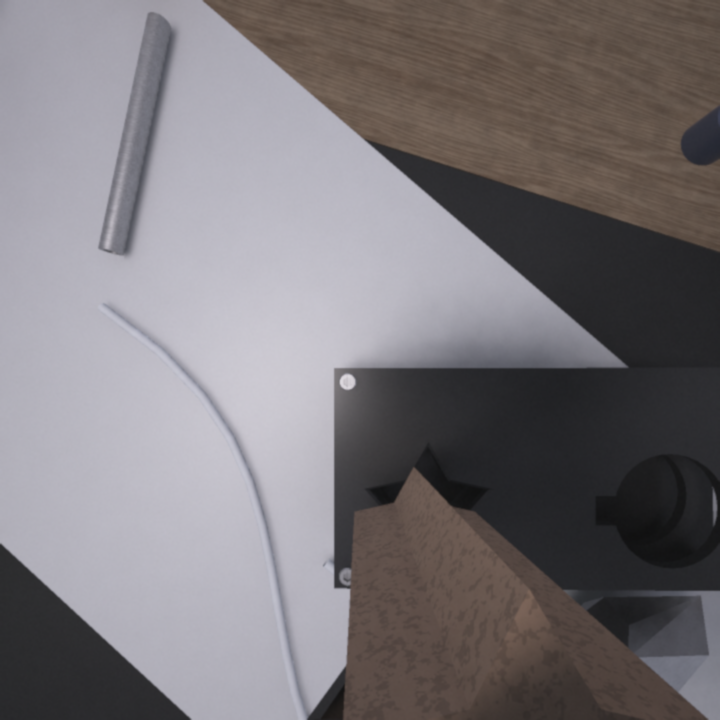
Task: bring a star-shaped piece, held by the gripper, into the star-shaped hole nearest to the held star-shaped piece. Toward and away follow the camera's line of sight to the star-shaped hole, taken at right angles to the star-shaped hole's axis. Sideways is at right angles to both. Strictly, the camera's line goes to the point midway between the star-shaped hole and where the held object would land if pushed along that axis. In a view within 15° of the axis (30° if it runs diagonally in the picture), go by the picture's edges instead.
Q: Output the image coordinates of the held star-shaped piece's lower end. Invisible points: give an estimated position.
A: (414, 532)
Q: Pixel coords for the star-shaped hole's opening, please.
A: (428, 510)
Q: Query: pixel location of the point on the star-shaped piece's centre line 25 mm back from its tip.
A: (427, 560)
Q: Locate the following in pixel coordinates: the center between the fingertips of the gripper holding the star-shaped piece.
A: (481, 668)
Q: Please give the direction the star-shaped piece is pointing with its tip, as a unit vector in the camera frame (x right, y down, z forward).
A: [0.00, 0.13, 0.99]
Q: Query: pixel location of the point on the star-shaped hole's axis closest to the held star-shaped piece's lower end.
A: (439, 532)
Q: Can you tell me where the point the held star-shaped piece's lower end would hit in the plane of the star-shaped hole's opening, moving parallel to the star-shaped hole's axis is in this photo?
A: (408, 510)
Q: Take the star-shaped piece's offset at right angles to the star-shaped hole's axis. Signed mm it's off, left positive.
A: 7.6 mm
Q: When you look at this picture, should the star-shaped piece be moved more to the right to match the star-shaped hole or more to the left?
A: right
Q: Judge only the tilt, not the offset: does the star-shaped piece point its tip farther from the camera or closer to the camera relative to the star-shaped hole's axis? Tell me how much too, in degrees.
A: 5 degrees farther
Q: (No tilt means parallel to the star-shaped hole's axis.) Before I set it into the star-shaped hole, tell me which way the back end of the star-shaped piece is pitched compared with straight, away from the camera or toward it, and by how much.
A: Toward the camera by 5°
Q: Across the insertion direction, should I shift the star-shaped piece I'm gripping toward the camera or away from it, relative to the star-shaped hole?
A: I should shift it away from the camera.
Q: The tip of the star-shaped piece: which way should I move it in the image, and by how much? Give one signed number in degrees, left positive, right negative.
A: -3°
